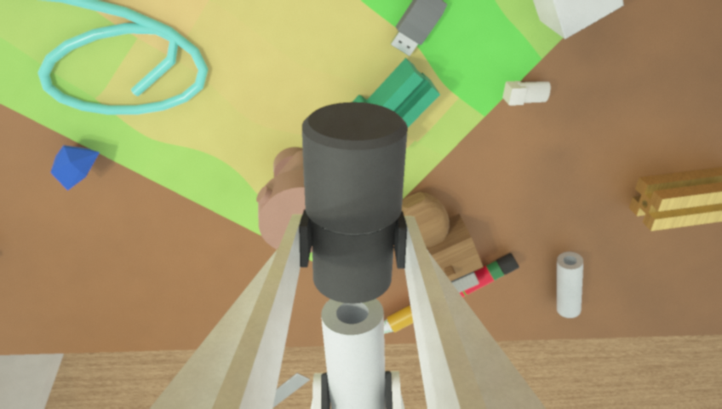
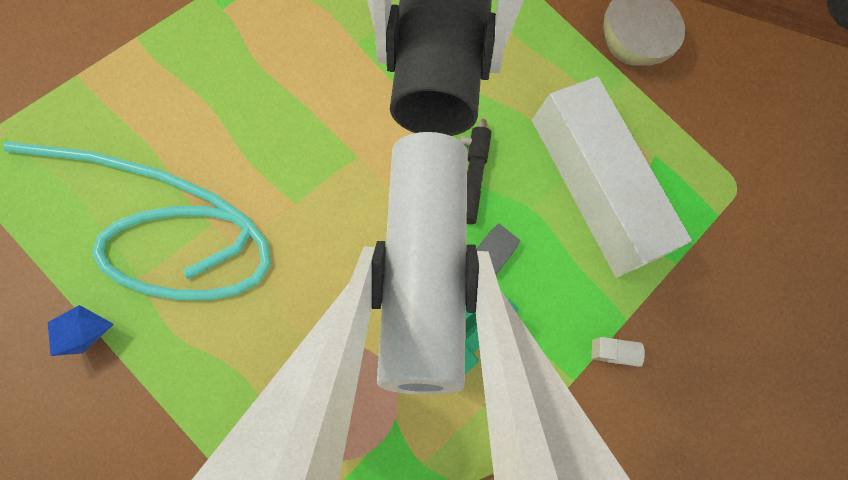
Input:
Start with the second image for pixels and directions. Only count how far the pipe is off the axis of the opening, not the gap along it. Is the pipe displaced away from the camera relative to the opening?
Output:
No
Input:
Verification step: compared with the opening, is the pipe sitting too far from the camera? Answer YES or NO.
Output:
NO
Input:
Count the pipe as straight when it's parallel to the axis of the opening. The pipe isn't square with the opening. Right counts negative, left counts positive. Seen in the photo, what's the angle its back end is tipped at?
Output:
-3.4°
